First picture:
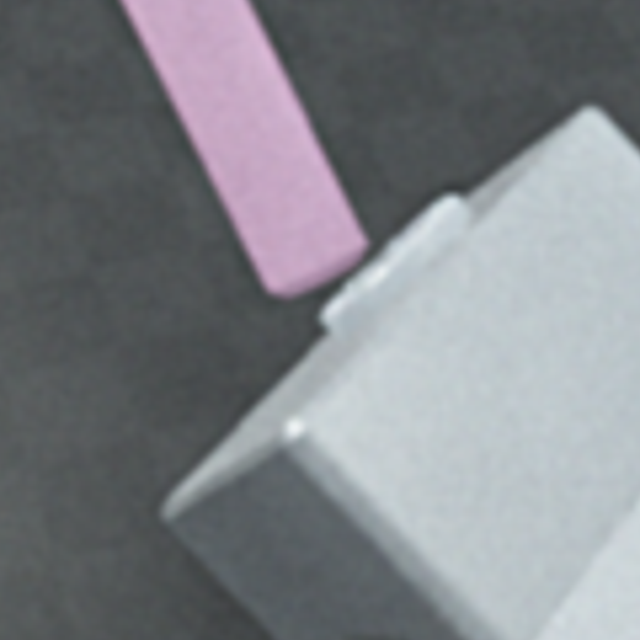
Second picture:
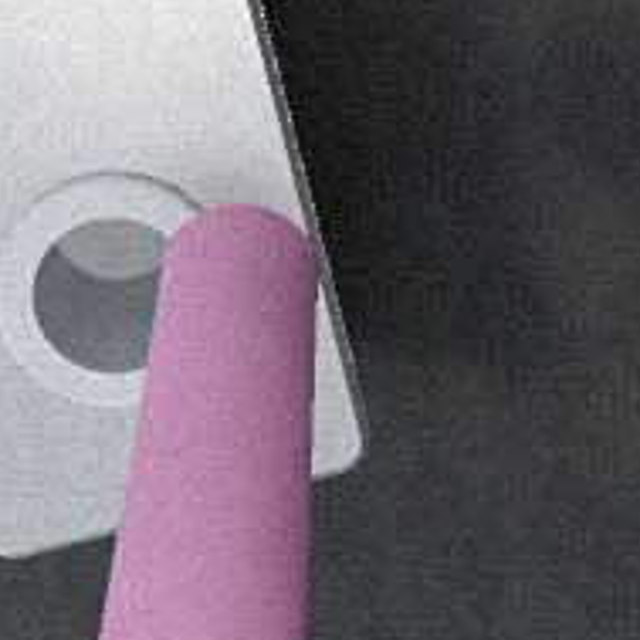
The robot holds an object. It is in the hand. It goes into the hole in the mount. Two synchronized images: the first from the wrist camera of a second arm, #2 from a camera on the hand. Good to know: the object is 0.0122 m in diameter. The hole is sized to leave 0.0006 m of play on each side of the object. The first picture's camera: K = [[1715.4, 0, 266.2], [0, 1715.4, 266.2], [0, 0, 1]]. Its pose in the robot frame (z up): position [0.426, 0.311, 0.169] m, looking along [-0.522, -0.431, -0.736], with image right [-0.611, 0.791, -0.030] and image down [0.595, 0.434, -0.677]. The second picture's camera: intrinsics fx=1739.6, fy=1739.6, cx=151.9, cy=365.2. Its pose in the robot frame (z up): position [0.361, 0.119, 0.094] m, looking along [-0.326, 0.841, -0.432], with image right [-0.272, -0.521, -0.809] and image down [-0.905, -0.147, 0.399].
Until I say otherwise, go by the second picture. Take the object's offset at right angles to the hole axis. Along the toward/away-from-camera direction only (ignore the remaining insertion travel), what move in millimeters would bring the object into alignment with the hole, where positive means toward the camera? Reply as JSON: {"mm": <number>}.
{"mm": -3}
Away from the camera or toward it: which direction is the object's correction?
Away from the camera.
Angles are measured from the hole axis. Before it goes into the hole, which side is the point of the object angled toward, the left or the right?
It's angled toward the right.
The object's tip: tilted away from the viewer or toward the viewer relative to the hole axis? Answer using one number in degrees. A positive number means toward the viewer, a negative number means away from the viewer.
15
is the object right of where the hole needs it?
yes
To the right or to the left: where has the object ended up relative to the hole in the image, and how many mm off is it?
To the right, 11 mm
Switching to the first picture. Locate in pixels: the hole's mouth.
(386, 257)
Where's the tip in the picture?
(322, 278)
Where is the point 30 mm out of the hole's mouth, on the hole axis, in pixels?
(195, 53)
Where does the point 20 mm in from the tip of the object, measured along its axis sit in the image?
(243, 119)
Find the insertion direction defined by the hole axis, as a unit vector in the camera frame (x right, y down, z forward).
[0.69, 0.73, 0.03]
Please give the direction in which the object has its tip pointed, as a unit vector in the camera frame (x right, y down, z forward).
[0.45, 0.89, 0.05]
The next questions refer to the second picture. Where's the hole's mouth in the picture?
(114, 296)
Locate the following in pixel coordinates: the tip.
(241, 260)
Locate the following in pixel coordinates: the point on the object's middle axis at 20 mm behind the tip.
(226, 411)
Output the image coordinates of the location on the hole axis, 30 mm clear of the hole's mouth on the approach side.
(109, 434)
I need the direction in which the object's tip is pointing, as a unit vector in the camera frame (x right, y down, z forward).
[0.10, -0.58, 0.81]
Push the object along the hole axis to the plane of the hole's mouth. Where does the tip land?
(240, 251)
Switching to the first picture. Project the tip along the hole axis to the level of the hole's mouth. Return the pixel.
(338, 294)
